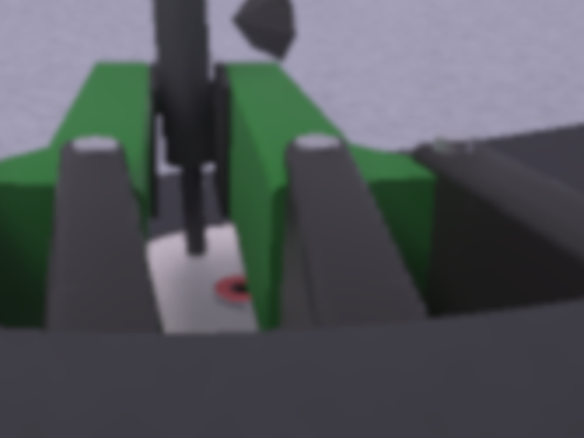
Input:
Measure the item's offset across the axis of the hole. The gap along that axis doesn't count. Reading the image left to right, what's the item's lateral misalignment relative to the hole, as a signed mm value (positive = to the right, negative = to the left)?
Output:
-8 mm
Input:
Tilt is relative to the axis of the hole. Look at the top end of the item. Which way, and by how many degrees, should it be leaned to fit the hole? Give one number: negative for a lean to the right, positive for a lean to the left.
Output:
-6°
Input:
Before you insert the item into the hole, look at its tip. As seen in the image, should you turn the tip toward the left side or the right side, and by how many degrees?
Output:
The left side, 6 degrees
